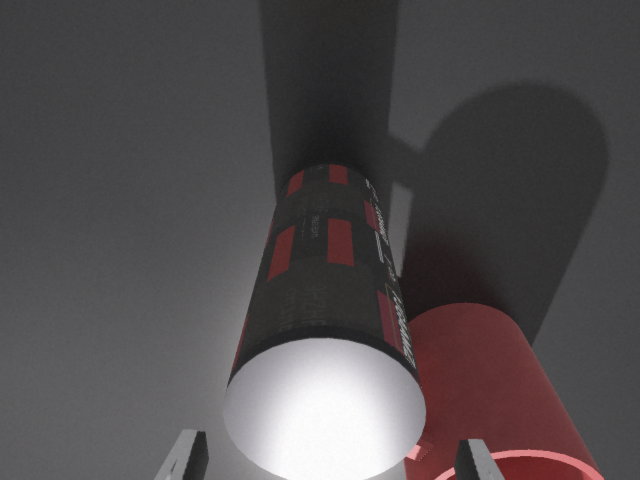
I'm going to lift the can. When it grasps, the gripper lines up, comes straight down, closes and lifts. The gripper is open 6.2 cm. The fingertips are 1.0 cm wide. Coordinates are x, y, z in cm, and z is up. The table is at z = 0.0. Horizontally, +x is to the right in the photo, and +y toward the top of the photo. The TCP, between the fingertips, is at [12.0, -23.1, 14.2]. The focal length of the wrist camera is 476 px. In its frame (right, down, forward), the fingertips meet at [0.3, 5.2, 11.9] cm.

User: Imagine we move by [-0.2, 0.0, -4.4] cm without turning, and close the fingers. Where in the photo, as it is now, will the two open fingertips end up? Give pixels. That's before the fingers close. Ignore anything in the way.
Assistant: [232, 331] and [419, 337]

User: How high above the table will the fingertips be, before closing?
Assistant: 9.7 cm

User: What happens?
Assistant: It's held firmly, and lifts cleanly.

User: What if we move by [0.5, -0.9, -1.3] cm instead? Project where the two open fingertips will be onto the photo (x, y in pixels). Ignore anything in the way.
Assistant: [240, 428] and [460, 435]

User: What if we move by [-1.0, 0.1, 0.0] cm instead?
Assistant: [167, 442] and [415, 450]

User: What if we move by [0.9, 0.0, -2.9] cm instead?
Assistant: [260, 364] and [464, 370]

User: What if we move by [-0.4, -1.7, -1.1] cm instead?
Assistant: [208, 453] and [423, 460]

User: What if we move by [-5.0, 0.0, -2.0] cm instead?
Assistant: [50, 383] and [264, 390]

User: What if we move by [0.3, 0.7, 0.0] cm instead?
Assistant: [215, 425] and [470, 433]
